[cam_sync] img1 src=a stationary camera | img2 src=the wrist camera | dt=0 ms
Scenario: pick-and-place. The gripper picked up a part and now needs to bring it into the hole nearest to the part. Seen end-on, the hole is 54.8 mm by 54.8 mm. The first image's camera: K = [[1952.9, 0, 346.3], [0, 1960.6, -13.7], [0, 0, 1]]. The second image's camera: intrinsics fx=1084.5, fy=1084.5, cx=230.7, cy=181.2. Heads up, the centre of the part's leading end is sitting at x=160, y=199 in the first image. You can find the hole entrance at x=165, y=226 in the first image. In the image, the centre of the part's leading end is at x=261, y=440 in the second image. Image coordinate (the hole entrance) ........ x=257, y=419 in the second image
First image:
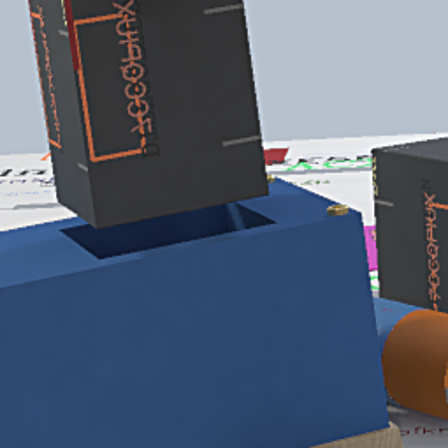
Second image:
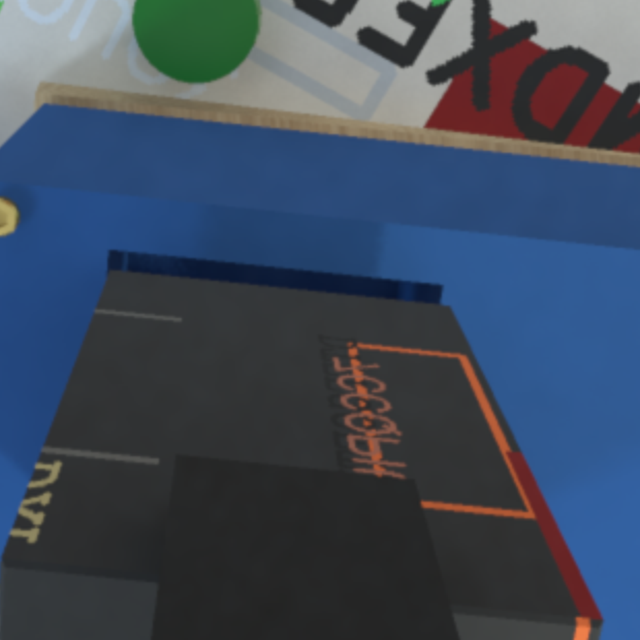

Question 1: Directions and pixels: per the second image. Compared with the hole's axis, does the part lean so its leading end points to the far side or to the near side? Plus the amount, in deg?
0.0°

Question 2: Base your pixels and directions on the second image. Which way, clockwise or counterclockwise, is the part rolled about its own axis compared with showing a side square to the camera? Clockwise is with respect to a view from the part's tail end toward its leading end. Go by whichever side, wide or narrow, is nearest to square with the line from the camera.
Clockwise

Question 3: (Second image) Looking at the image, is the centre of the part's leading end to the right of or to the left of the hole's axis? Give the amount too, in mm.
1 mm right

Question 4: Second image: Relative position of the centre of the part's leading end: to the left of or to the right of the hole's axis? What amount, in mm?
1 mm right

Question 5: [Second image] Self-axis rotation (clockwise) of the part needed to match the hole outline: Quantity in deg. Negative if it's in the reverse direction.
0.0

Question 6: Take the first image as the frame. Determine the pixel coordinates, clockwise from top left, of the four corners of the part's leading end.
x=57, y=203, x=218, y=172, x=269, y=195, x=96, y=230

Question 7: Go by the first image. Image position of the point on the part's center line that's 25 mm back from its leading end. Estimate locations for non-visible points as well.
x=149, y=118

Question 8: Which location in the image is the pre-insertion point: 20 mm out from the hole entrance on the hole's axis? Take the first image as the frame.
x=156, y=161

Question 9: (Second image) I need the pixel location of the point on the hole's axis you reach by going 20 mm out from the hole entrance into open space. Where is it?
x=258, y=481

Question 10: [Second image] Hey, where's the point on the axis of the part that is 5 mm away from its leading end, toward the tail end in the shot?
x=261, y=455

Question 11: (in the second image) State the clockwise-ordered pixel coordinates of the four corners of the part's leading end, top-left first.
x=110, y=268, x=449, y=304, x=400, y=599, x=86, y=566

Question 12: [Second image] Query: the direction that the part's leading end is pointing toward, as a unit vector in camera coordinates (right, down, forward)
[0.02, -0.25, 0.97]

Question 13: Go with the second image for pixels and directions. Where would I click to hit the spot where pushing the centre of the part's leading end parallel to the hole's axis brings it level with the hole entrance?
x=260, y=415

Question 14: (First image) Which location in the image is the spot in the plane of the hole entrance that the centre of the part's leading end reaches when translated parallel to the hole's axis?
x=164, y=227

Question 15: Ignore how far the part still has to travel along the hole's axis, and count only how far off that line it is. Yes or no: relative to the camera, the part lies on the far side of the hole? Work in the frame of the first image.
No

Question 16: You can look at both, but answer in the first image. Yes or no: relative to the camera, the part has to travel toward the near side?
No
